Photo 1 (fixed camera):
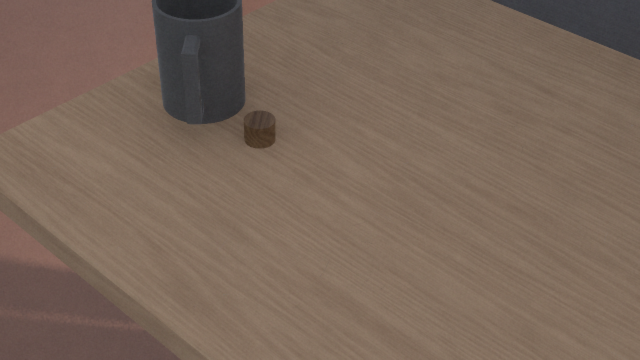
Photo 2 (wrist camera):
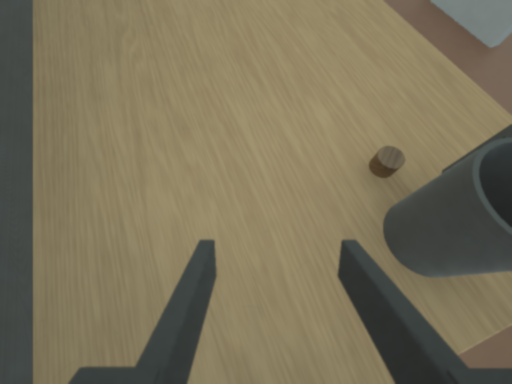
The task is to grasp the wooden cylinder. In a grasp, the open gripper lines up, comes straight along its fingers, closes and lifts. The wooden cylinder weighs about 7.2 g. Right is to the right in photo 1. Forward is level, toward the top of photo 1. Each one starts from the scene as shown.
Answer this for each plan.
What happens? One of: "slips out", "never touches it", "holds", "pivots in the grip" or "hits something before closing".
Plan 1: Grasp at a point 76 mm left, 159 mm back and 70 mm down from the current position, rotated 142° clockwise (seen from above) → never touches it
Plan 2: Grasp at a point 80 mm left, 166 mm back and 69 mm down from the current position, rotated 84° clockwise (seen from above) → never touches it
